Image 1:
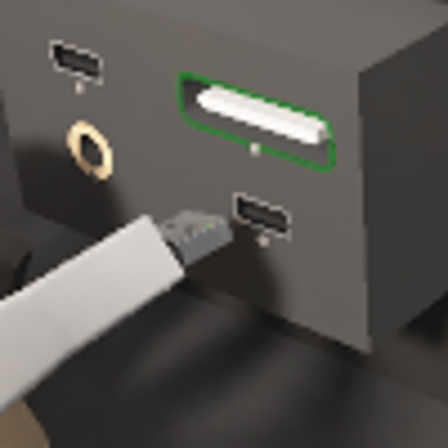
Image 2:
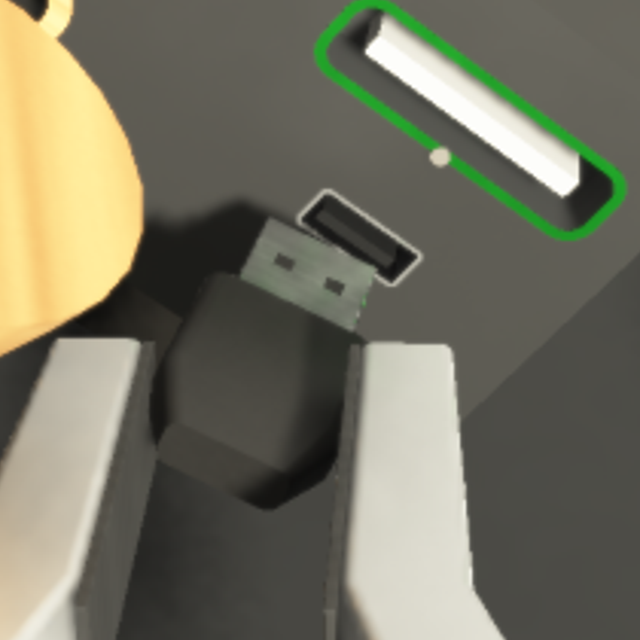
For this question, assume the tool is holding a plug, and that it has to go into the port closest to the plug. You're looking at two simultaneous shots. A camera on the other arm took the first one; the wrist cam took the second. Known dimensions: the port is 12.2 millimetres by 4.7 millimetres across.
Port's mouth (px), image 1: (261, 215)
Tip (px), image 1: (209, 225)
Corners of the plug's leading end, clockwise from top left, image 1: (185, 210), (226, 216), (234, 240), (193, 233)
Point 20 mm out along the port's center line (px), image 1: (182, 264)
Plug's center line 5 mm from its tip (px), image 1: (187, 237)
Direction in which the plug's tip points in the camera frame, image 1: [0.66, -0.44, 0.60]
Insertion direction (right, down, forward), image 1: [0.57, -0.45, 0.68]
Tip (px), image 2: (315, 258)
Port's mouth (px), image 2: (359, 238)
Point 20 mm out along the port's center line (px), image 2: (335, 364)
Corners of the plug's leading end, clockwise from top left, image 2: (268, 215), (378, 267), (361, 301), (252, 249)
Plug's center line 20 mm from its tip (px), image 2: (259, 383)
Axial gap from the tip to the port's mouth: 8.2 mm
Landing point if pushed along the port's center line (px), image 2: (326, 210)
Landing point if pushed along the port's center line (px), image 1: (241, 205)
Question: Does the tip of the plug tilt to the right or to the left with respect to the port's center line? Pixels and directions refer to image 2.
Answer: Right
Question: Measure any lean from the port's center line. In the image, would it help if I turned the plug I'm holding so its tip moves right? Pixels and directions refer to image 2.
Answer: No
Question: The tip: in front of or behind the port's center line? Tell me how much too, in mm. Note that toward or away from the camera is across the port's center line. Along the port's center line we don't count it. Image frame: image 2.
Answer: 2.6 mm in front
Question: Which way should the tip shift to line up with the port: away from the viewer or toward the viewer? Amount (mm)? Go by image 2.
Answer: 2.6 mm away
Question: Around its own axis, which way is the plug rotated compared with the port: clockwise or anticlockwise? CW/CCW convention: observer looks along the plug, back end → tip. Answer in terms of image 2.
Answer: Anticlockwise
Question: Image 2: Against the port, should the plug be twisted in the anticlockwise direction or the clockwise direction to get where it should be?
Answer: clockwise
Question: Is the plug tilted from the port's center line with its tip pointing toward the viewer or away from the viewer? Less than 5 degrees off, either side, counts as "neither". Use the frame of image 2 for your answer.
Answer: neither
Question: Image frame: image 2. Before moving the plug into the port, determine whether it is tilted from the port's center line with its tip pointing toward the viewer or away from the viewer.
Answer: Away
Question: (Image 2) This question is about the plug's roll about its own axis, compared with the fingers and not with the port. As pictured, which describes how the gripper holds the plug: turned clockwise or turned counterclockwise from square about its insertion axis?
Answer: It's held turned clockwise from square.
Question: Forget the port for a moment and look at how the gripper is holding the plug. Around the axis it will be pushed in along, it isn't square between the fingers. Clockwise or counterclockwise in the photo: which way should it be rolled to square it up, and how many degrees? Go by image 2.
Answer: counterclockwise, 22.6 degrees
